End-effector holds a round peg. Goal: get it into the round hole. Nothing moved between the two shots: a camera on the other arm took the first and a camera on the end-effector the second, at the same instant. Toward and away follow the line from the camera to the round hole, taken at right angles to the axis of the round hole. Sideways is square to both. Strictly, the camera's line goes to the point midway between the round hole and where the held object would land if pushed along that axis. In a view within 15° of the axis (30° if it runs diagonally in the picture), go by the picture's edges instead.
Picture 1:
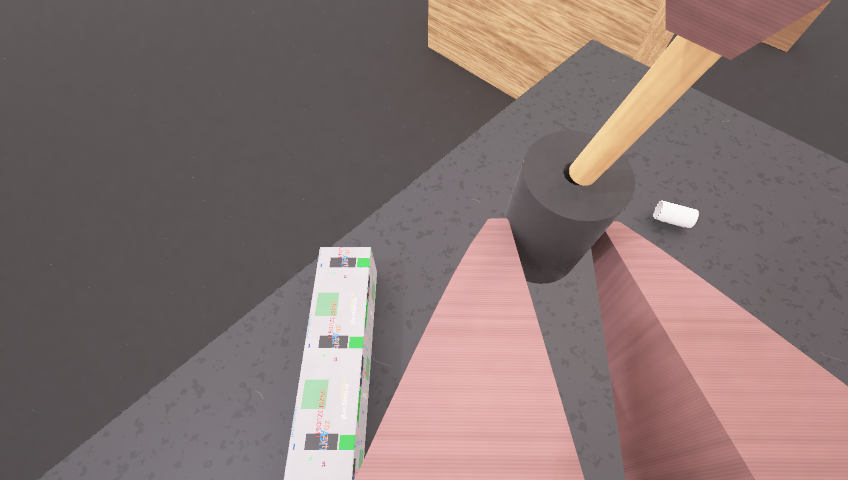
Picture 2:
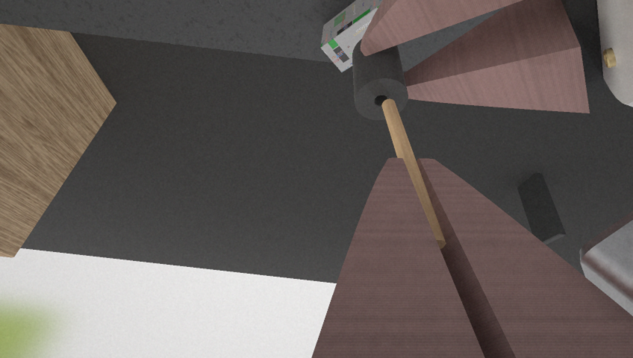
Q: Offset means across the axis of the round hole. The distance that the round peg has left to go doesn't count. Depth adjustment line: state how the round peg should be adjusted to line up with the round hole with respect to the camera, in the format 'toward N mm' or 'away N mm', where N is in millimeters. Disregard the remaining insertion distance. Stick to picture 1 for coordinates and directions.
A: away 2.2 mm
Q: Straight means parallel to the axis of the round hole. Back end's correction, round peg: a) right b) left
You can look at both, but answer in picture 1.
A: b
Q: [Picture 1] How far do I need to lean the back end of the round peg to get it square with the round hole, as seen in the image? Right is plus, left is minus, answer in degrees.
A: -7°
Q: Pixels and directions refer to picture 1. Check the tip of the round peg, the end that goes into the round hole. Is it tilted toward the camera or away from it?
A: Away from it
